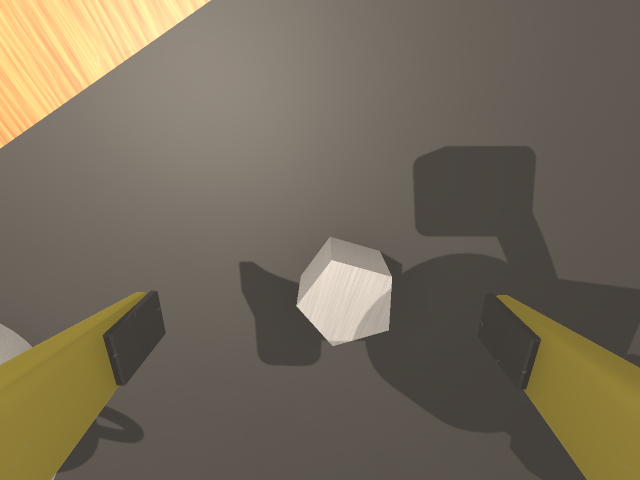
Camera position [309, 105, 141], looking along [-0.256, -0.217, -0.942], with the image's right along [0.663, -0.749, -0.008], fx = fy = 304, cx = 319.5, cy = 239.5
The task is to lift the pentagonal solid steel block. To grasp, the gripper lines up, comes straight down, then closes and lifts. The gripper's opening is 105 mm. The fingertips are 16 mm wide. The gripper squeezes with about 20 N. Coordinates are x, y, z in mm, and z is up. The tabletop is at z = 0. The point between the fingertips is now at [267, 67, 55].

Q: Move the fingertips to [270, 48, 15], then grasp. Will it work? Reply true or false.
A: true

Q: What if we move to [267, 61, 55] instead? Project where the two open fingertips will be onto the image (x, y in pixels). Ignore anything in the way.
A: [177, 322] and [491, 324]

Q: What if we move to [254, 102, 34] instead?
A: [92, 250] and [367, 252]

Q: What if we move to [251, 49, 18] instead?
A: [218, 311] and [441, 313]

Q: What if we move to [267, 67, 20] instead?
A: [201, 267] and [441, 269]

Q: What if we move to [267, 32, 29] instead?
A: [261, 326] and [503, 328]

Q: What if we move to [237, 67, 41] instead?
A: [139, 341] and [403, 343]
